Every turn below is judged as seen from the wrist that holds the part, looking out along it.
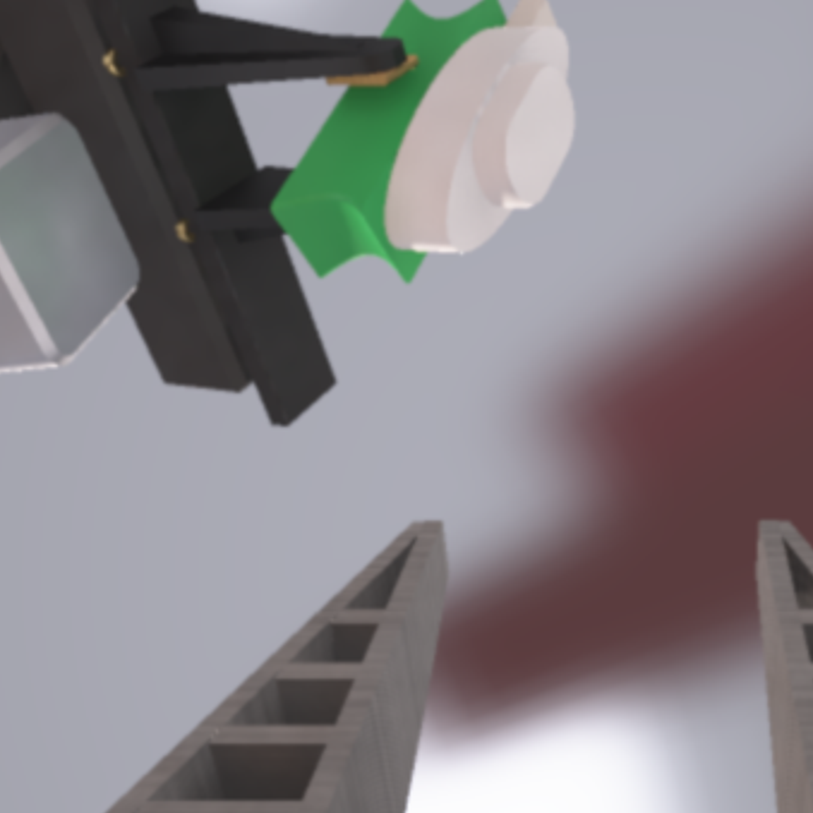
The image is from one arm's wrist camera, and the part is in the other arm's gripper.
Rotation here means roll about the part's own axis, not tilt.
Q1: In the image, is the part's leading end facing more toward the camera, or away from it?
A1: toward

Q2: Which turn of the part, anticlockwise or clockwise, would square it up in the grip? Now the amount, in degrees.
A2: 20 degrees anticlockwise
